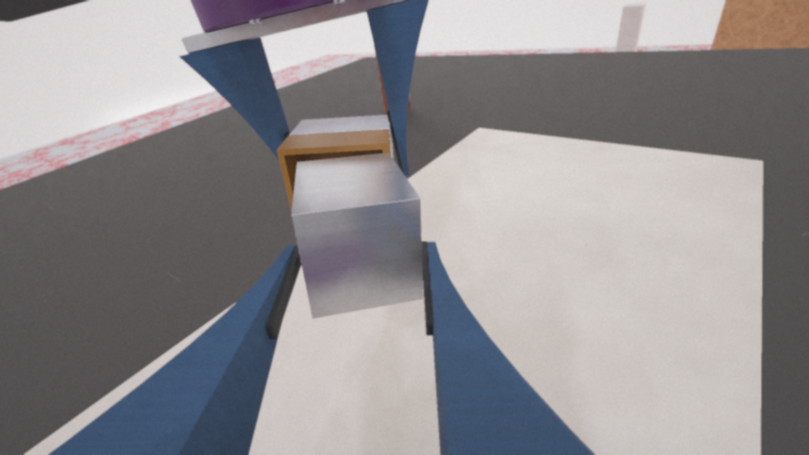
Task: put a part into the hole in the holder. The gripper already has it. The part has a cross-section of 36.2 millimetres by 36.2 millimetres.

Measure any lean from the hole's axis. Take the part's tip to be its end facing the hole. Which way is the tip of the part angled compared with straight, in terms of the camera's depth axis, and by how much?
Away from the camera, 7.5°
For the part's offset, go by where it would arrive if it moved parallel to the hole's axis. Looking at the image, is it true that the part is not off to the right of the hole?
No
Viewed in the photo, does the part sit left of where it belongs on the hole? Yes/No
No
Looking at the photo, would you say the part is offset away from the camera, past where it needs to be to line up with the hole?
No
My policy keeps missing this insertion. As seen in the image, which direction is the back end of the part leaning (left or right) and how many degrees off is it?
Right, 9.9 degrees
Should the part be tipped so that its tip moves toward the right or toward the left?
Its tip should move toward the right.
